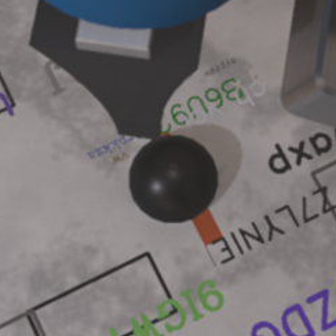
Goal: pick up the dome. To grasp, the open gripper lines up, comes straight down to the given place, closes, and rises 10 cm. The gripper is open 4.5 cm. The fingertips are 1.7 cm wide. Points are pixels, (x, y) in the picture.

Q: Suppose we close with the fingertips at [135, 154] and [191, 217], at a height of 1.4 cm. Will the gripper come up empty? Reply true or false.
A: true
